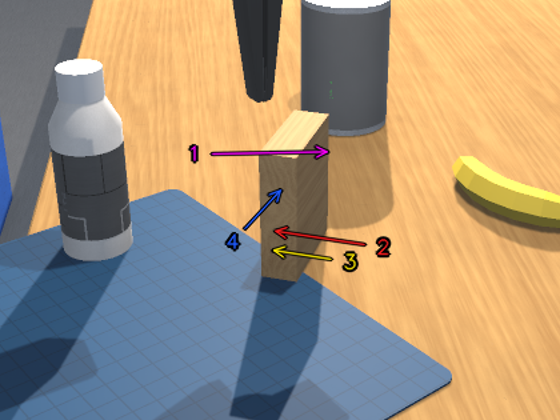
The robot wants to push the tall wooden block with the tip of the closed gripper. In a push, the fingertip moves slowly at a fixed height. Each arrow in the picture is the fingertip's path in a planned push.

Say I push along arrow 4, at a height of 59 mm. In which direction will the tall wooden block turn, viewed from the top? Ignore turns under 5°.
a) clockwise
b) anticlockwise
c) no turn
c
